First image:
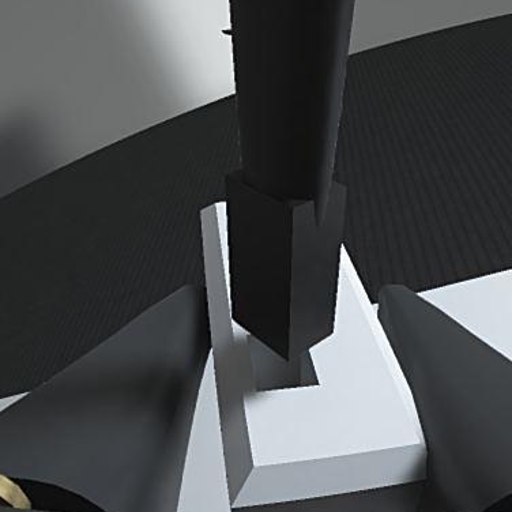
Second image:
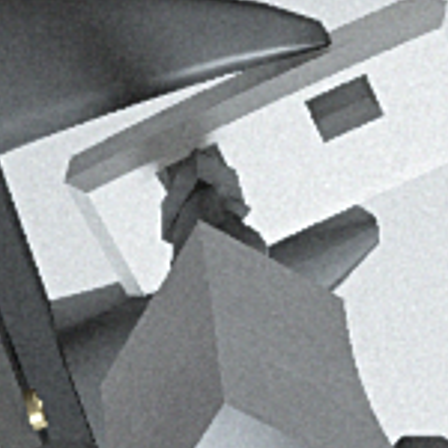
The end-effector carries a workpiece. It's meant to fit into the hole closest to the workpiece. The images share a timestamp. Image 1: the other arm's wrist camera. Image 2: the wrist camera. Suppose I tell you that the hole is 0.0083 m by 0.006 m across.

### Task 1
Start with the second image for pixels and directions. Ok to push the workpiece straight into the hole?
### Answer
Not yet. Turn the workpiece 33 deg clockwise, as seen from its tail end. Then slide it straight in.
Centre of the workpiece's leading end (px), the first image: [281, 328]
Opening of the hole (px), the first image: [281, 358]
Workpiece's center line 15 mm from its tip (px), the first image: [284, 183]
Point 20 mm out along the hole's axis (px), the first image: [285, 170]
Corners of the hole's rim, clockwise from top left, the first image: [246, 334], [303, 329], [319, 385], [256, 392]
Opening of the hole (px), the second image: [196, 178]
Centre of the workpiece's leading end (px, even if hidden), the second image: [198, 185]
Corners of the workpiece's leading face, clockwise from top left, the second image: [194, 148], [234, 169], [201, 222], [162, 201]
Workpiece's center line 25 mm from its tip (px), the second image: [207, 248]
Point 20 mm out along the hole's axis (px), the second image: [202, 224]
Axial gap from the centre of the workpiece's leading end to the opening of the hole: 3.8 mm
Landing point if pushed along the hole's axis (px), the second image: [197, 177]
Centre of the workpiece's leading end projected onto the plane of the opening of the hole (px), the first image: [281, 358]
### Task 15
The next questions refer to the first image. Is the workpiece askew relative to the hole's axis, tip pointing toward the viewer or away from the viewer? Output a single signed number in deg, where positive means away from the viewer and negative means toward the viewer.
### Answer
0
